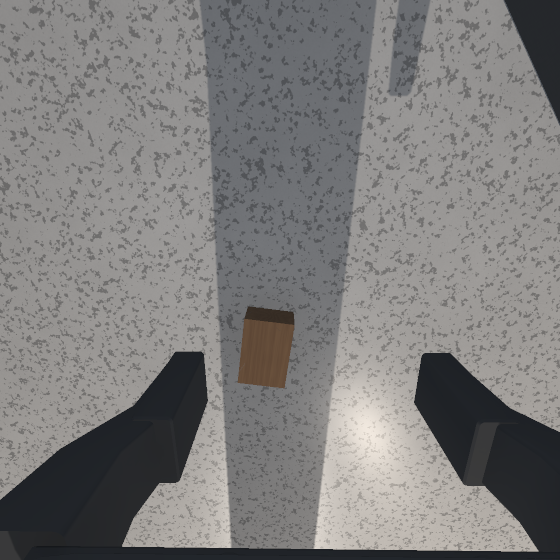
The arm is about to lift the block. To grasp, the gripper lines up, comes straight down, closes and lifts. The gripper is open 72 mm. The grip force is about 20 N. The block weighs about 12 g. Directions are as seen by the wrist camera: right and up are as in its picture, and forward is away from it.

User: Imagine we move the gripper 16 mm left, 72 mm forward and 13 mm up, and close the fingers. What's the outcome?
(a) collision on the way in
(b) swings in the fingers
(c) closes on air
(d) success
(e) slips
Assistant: d

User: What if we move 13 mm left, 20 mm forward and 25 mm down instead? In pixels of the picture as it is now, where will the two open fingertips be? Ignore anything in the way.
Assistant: (186, 421) and (362, 422)

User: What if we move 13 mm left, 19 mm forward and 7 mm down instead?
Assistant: (184, 379) and (362, 380)

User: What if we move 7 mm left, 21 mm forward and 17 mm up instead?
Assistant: (201, 319) and (375, 320)

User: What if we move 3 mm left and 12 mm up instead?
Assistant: (197, 341) and (407, 342)
